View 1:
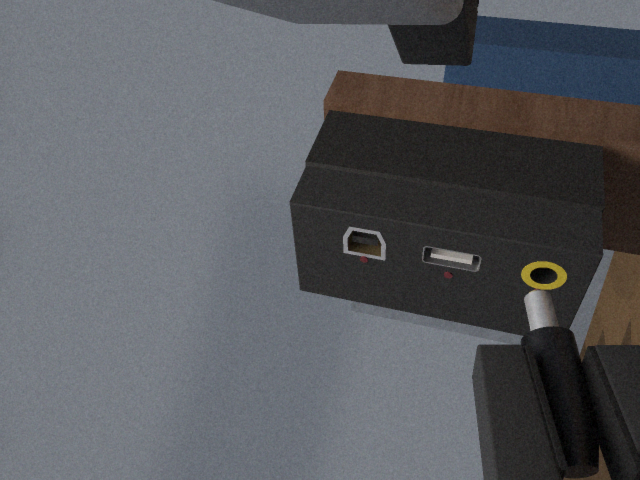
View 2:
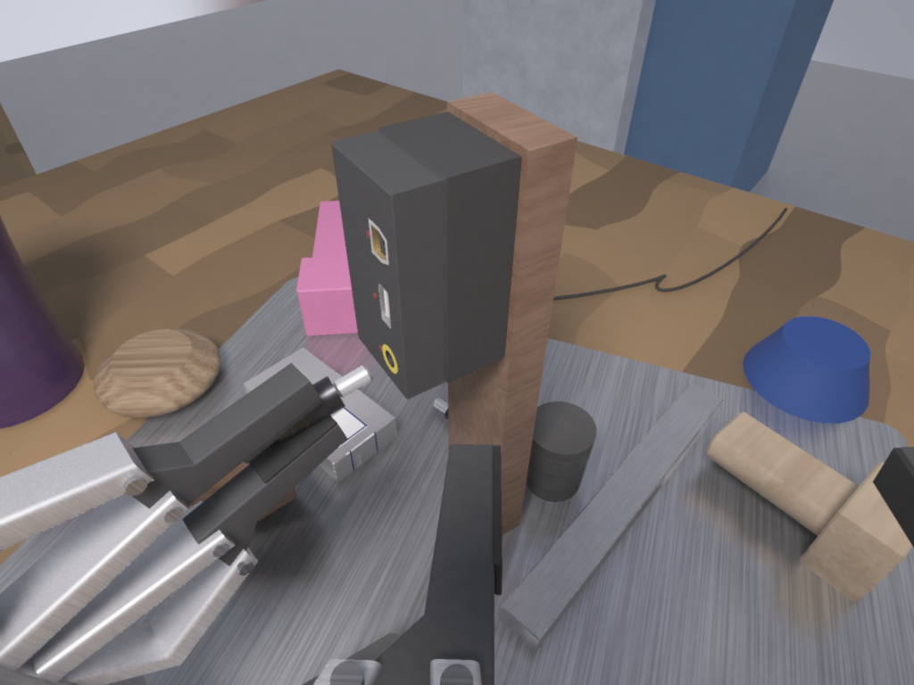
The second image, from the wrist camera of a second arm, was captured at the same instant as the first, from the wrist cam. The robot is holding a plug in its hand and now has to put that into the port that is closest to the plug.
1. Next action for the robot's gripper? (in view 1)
Tilt the plug's back end 13° left and 5° toward the camera, pivoting on its leading end. Shift the plug 0.0012 m right and 0.0036 m away from the camera. Then slide it straight in.
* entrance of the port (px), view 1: [543, 275]
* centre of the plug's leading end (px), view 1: [536, 294]
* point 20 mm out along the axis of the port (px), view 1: [539, 349]
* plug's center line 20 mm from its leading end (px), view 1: [556, 380]
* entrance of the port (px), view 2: [389, 359]
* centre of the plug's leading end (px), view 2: [369, 371]
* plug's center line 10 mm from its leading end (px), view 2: [339, 389]
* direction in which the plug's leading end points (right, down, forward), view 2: [0.84, -0.50, 0.20]
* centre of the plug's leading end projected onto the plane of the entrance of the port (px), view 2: [394, 361]
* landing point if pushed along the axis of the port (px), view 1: [538, 264]
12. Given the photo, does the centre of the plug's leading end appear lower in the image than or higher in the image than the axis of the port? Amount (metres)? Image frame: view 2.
0.0012 m lower
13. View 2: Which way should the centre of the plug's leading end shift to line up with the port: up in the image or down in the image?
up
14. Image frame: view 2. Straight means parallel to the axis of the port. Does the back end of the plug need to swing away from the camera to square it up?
No
